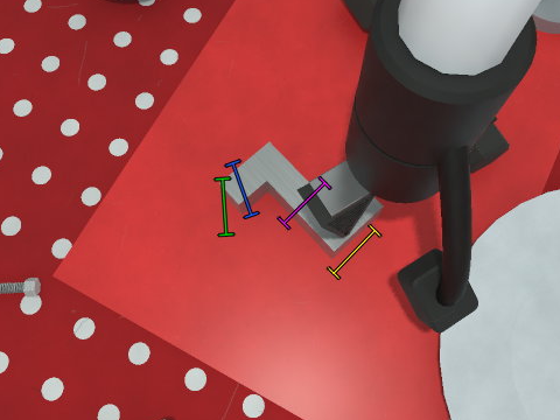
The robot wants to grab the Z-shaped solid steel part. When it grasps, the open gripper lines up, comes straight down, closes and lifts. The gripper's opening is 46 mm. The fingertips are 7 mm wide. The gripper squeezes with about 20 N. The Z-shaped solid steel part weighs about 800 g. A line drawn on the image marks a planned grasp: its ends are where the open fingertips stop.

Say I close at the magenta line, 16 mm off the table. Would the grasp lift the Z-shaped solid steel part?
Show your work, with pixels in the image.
Open fingertips: (283, 223) and (324, 183)
Way in: clear.
The fingers overlap it by 12 mm from their tips.
Width at the pads: 23 mm
Once gripped, the pads press on it head-on.
Weight: about 800 g
Center of mass: (300, 200), 4 mm horizontally from the middle of where it's gripped
The pads can hold that.
Answer: Yes.
